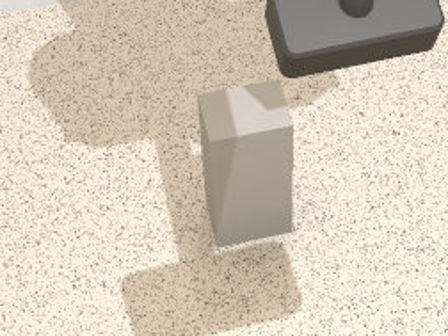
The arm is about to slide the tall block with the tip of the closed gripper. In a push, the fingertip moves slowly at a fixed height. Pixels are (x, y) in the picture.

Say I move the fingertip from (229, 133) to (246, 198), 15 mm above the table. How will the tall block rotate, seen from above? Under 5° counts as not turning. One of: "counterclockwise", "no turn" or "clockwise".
no turn
